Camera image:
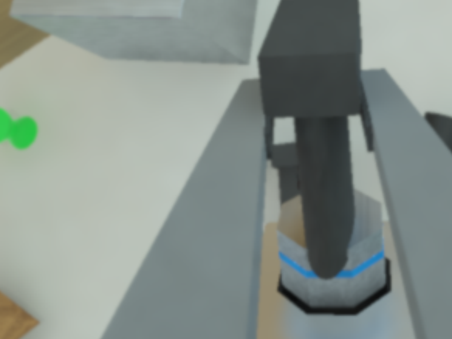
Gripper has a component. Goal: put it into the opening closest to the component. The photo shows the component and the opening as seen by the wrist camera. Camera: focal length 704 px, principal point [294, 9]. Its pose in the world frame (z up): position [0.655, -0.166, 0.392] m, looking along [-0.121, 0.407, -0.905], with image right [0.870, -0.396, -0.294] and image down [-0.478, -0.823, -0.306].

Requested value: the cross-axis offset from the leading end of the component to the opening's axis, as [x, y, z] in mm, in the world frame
[0.0, -0.2, 0.2]
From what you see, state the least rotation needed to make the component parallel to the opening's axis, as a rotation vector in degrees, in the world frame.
[0, 0, 0]
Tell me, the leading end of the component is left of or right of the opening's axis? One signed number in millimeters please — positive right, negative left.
0
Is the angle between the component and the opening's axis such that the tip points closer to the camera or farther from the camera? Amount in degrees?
0 degrees
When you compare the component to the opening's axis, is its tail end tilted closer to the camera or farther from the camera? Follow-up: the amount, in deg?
0 degrees
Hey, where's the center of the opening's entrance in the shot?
[334, 275]
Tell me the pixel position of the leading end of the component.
[334, 273]
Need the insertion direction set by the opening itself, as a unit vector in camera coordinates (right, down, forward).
[0.08, 0.95, 0.30]
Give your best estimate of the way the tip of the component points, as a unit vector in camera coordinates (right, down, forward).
[0.09, 0.95, 0.30]
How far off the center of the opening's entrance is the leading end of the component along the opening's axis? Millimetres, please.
0 mm
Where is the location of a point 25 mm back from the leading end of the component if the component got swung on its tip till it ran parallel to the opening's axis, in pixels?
[327, 178]
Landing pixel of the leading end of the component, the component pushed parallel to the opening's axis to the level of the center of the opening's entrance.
[334, 274]
